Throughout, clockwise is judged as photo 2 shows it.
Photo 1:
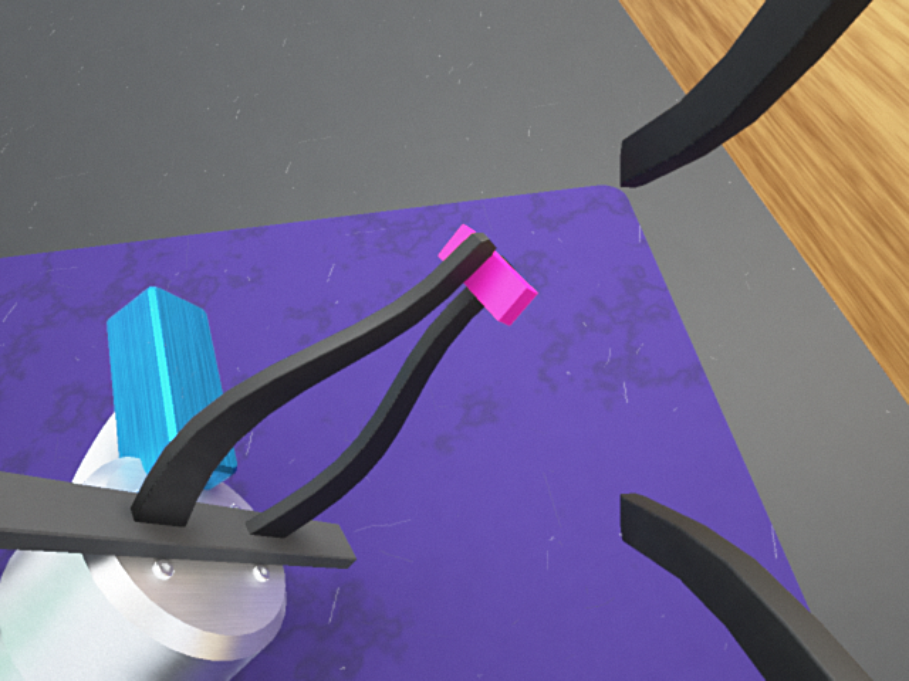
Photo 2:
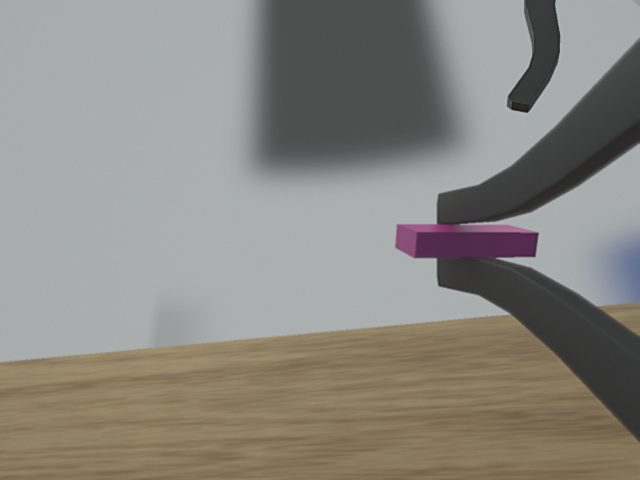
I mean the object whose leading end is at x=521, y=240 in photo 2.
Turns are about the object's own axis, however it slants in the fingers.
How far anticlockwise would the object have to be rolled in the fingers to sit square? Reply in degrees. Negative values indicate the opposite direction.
11
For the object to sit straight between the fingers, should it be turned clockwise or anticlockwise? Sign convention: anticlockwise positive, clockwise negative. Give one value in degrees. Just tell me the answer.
11
